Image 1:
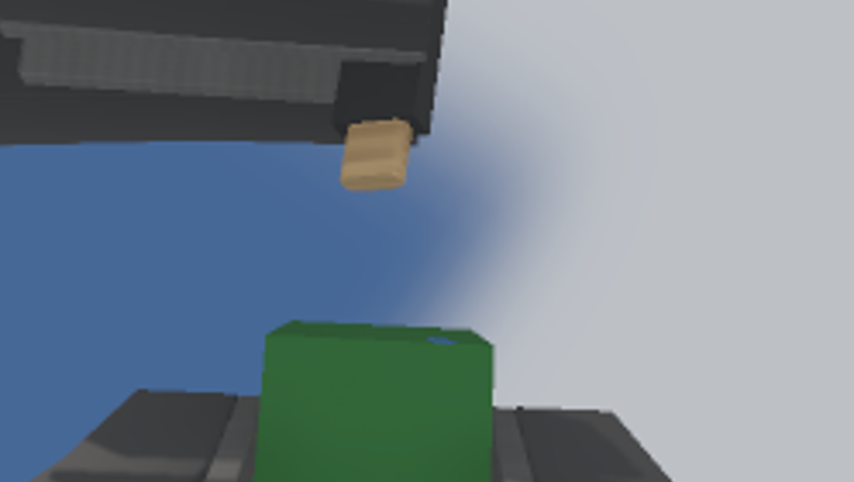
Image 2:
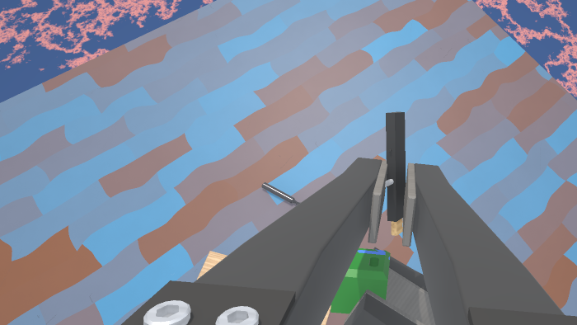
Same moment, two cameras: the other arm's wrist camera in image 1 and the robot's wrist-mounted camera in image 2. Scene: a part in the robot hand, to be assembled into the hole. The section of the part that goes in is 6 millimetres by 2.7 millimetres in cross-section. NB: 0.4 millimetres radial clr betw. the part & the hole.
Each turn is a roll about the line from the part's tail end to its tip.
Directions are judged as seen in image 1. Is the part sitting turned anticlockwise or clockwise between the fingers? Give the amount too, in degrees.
26° anticlockwise

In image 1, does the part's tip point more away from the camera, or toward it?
Toward

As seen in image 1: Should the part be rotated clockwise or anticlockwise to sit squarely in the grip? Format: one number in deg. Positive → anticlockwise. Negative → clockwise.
-26
